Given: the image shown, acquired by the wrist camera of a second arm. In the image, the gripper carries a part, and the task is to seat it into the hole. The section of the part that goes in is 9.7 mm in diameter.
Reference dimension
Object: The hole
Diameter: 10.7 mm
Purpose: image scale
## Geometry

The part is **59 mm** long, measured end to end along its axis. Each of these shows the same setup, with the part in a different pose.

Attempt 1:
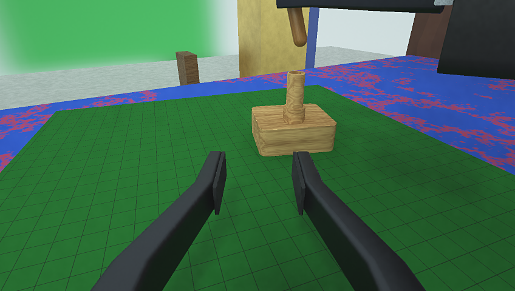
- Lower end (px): [301, 46]
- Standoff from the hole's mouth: 18.3 mm

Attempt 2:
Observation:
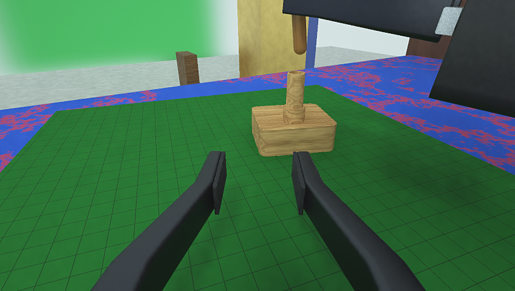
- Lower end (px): [300, 54]
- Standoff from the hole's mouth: 12.2 mm

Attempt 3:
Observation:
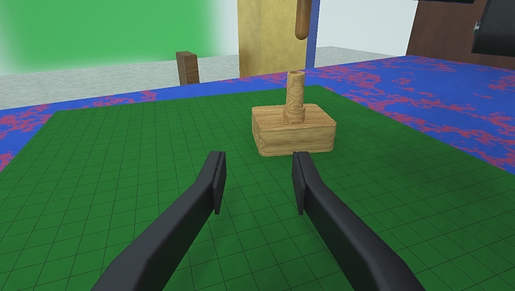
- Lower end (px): [301, 39]
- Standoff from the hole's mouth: 22.8 mm

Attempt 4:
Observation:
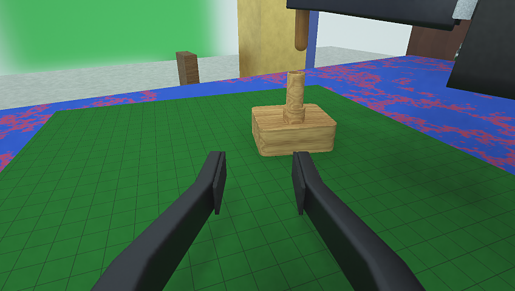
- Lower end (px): [300, 51]
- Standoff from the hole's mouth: 14.6 mm
